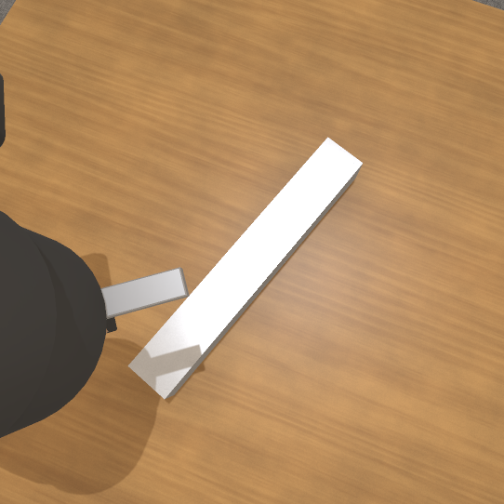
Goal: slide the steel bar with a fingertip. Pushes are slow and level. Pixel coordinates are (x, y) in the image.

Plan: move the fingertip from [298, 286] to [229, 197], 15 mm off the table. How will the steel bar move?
It slides, and turns counterclockwise by about 30° (seen from above).
